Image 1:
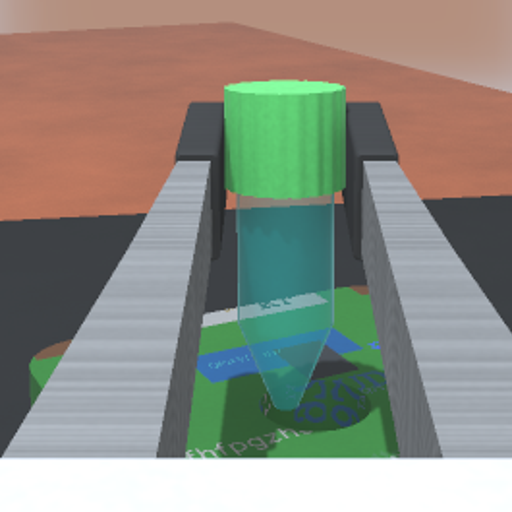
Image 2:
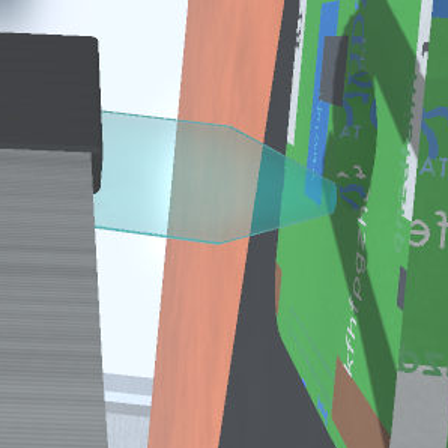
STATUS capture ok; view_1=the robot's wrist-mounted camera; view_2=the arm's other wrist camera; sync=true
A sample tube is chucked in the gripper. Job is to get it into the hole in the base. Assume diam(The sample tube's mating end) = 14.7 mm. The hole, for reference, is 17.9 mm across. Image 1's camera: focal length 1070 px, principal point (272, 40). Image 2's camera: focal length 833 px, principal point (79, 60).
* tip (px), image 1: (286, 405)
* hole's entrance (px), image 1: (315, 404)
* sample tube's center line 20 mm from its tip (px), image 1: (285, 277)
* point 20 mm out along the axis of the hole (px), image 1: (315, 283)
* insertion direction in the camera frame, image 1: [0.01, 0.99, 0.12]
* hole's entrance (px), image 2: (355, 140)
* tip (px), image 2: (333, 198)
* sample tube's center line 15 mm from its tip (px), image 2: (209, 182)
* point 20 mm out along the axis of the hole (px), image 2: (195, 125)
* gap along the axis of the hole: 3 mm
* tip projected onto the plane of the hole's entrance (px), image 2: (357, 200)
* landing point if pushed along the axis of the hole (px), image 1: (286, 423)

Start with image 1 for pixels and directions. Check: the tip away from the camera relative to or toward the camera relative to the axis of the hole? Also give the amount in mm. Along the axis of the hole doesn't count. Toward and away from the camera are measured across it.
6 mm toward

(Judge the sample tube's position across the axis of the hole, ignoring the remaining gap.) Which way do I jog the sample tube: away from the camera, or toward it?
away

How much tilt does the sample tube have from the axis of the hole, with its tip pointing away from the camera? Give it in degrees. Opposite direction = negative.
-3.0

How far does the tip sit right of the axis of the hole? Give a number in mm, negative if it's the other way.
-5

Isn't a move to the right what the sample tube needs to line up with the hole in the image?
Yes
